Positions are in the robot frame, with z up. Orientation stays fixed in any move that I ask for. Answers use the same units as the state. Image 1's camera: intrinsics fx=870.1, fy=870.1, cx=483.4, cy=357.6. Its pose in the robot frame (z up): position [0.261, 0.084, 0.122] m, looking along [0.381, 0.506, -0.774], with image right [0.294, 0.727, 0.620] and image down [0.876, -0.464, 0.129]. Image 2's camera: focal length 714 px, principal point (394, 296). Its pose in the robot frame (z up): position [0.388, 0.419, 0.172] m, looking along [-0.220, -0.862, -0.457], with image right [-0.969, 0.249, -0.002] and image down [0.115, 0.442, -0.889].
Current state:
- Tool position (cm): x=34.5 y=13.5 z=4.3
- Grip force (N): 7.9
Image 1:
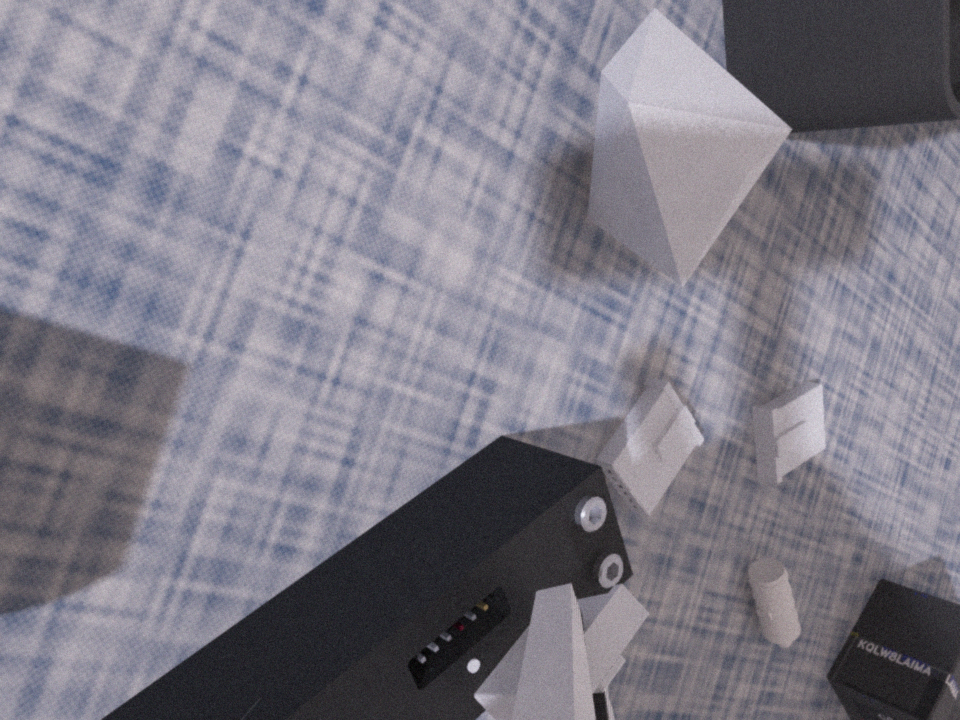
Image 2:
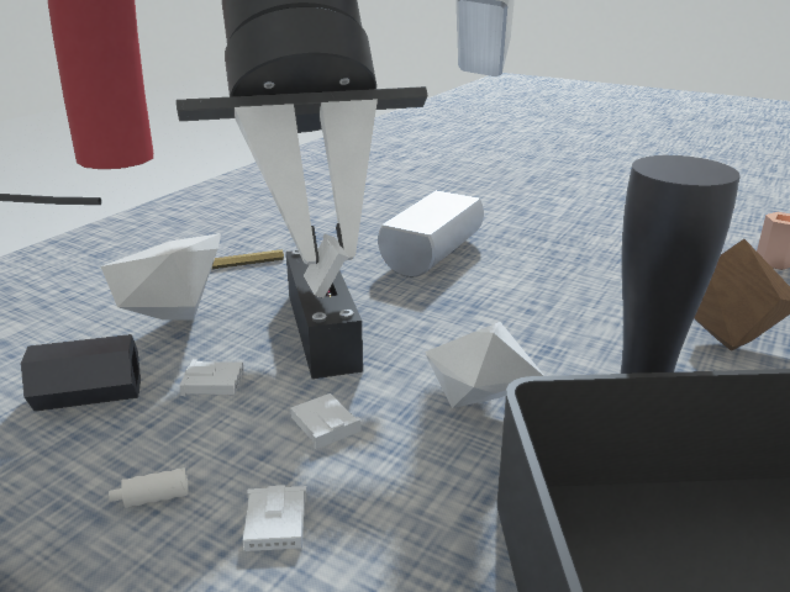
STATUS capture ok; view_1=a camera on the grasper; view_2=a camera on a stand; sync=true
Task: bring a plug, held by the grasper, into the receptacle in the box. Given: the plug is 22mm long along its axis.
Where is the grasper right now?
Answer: x=34.5 y=13.5 z=4.3
